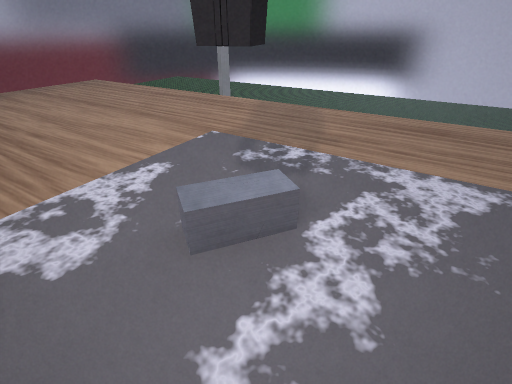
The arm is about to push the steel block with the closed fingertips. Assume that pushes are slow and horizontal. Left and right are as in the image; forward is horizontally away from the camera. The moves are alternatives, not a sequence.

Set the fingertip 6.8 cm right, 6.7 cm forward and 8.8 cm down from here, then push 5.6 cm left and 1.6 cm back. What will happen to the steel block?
It slides along with almost no turn.

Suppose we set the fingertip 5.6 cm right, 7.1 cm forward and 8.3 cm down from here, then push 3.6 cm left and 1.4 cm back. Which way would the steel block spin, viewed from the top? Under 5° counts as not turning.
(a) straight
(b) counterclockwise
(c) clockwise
a

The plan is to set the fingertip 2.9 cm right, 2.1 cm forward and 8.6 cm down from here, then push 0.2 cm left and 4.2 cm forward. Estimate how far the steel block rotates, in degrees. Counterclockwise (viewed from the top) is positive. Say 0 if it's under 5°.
35

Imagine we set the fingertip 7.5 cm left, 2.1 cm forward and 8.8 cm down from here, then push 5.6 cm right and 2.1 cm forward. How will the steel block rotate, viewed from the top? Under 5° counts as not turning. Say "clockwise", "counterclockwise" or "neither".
neither

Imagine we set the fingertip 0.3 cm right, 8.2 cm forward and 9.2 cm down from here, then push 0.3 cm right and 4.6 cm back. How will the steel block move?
It slides, and turns clockwise by about 55° (seen from above).

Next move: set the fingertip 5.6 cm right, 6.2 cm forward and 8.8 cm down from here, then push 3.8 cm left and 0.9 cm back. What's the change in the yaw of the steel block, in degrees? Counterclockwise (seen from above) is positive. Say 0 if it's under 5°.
0

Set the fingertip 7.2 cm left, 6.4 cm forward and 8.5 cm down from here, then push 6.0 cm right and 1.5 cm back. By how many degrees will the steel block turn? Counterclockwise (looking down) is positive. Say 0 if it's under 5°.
14

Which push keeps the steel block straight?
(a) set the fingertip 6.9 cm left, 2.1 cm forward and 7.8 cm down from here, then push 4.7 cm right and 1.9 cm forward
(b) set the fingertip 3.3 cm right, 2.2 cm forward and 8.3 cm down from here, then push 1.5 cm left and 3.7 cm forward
(a)
